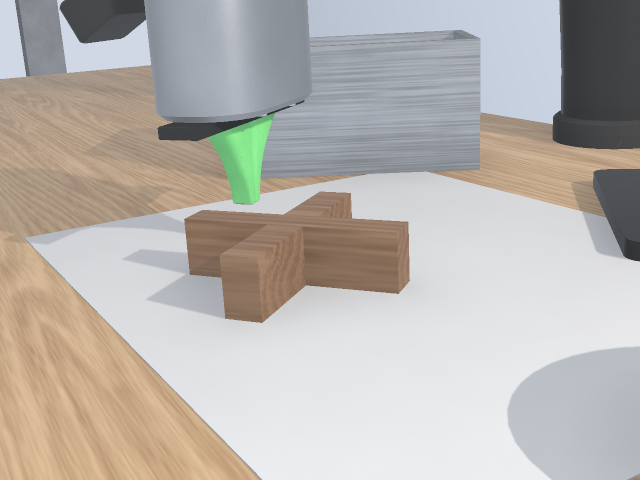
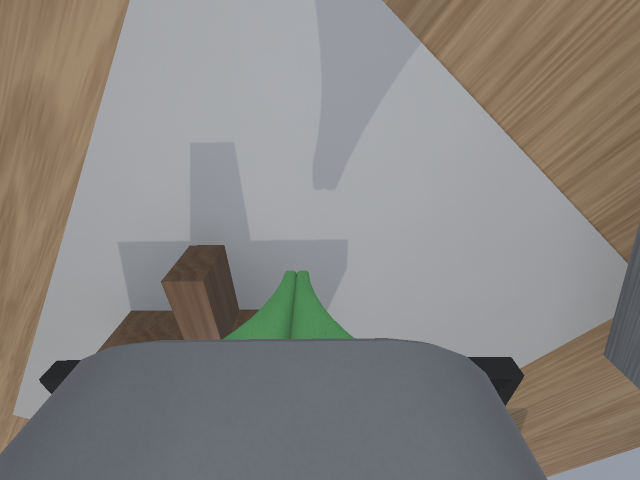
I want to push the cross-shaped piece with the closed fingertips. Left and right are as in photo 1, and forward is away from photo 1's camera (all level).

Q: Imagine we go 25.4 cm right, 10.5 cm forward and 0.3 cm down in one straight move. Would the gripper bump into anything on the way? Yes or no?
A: No
